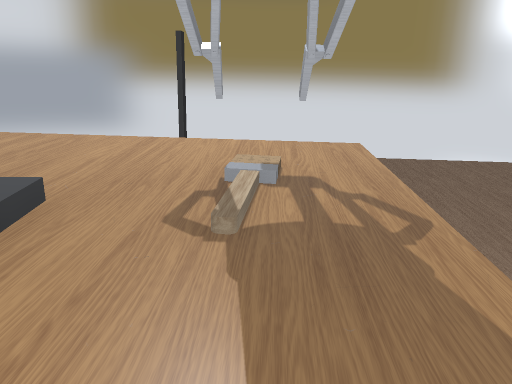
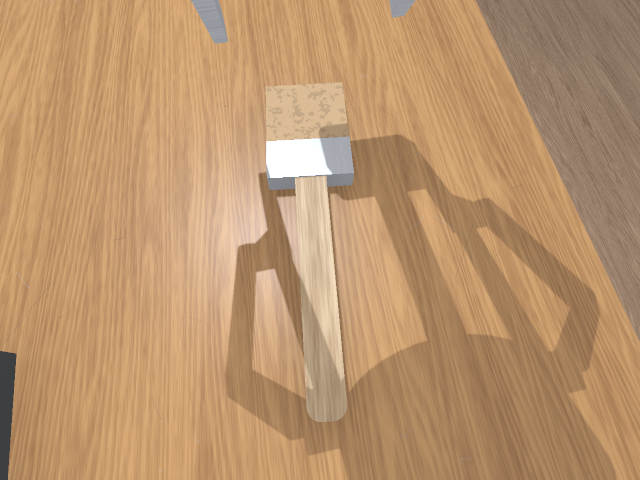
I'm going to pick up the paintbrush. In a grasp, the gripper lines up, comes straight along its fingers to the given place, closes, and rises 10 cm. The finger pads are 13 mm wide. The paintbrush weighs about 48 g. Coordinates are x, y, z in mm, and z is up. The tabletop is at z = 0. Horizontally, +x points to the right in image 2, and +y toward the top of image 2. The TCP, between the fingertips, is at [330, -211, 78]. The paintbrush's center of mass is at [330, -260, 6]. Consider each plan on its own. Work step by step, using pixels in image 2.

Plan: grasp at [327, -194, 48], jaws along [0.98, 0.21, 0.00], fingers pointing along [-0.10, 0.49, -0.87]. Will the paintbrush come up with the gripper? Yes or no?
Open fingertips: [235, 57] and [372, 36]
Their height above the table: 48 mm
Way in: clear.
Between the pads: nothing. They close 63 mm to the side of it.
Answer: No

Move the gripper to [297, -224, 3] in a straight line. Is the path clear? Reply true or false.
Path of the gripper's tip: [309, 15] to [259, 142]
Height above the table: 78 mm to 3 mm
After 71 mm, a finger hits the paintbrush at [329, 128].
Answer: false

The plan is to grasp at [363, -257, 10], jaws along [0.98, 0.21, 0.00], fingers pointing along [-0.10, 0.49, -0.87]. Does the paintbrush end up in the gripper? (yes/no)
Open fingertips: [303, 194] and [432, 170]
Their height above the table: 10 mm
Way in: a finger hits the paintbrush at [296, 206].
Answer: no
